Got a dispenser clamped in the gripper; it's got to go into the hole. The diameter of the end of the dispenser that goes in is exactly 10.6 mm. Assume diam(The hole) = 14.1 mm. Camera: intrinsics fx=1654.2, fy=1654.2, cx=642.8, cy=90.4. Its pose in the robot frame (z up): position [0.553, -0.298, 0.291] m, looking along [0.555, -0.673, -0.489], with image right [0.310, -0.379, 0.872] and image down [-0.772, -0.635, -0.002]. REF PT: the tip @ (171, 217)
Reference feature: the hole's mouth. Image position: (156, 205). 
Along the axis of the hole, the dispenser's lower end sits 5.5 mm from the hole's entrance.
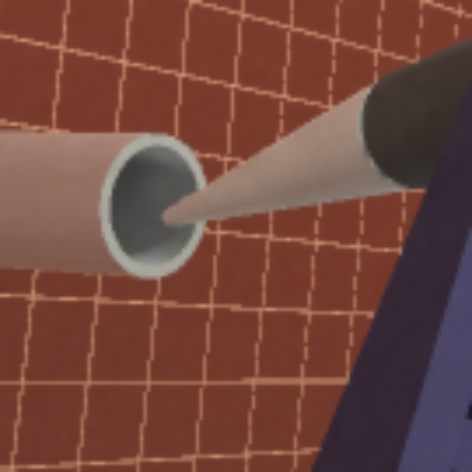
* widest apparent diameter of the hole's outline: 121 px
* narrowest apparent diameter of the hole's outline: 89 px
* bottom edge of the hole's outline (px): (151, 266)
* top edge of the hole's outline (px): (160, 145)
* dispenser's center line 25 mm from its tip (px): (268, 181)
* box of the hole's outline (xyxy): [109, 145, 199, 266]
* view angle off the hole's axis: 44.4°
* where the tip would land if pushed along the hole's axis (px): (136, 215)
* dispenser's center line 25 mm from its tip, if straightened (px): (343, 225)
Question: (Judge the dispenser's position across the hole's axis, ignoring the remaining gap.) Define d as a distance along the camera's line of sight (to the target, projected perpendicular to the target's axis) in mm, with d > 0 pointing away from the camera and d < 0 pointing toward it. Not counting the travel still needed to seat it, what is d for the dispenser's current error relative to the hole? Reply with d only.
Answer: -2.9
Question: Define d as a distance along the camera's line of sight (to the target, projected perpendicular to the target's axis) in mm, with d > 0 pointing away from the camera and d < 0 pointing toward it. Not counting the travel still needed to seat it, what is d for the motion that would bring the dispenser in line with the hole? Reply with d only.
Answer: 2.9
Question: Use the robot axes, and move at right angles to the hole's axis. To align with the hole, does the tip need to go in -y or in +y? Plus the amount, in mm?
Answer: -y, 1.7 mm
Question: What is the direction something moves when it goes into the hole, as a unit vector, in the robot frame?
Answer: [0.00, 0.00, -1.00]
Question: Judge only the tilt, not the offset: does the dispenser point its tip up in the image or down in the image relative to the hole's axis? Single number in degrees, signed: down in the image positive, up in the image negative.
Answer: 9.4
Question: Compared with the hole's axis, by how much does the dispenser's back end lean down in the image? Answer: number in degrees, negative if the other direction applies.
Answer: -9.4
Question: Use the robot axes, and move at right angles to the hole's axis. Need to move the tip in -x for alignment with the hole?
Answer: no
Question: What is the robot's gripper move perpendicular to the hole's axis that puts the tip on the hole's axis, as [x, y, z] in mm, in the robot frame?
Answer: [2.6, -1.7, 0.0]
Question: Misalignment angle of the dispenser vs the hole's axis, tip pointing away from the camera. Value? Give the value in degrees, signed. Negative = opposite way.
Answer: 22.8
